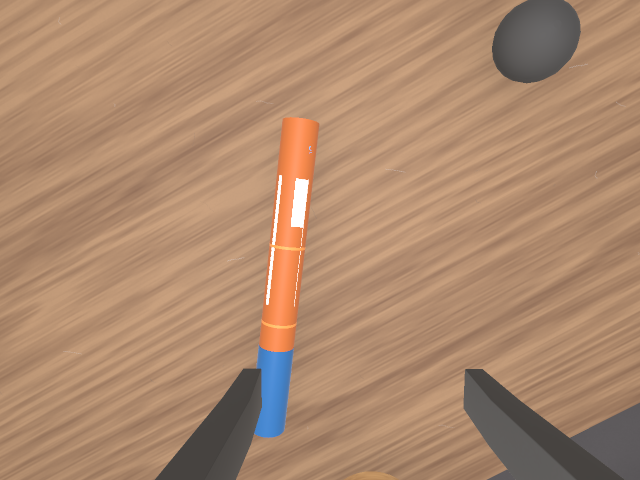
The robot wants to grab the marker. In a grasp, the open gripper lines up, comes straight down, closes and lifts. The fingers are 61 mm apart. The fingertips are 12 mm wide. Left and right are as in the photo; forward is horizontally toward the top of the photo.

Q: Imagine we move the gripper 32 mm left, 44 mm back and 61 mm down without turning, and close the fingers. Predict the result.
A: It's held firmly, and lifts cleanly.

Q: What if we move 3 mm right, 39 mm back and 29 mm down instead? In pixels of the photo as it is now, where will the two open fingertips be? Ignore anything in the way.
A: (282, 445) and (440, 446)
